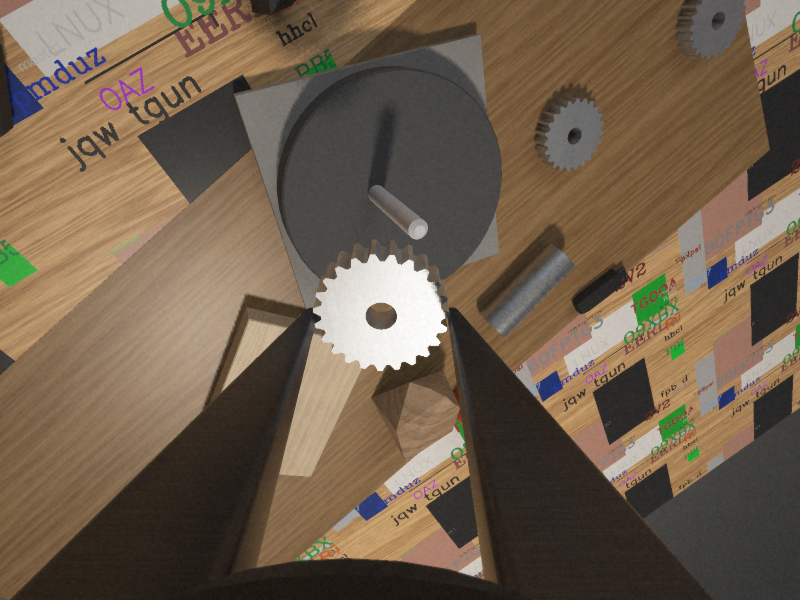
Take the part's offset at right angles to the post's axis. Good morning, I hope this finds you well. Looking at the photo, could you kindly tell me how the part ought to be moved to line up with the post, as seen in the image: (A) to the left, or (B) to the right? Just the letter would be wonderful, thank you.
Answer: B
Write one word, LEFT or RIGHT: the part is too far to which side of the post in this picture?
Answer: LEFT
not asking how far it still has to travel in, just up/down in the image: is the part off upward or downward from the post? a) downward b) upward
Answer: a
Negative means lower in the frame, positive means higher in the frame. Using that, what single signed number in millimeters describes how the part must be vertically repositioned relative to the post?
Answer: +3.8 mm
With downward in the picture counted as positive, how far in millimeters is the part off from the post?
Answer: +3.8 mm
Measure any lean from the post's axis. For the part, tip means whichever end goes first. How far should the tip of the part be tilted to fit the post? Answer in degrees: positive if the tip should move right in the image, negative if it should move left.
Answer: -21°
